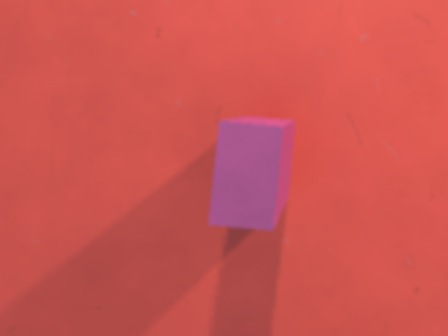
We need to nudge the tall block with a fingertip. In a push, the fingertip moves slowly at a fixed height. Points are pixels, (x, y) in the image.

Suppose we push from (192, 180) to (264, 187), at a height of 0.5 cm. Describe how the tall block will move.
It slides, and turns counterclockwise by about 50° (seen from above).
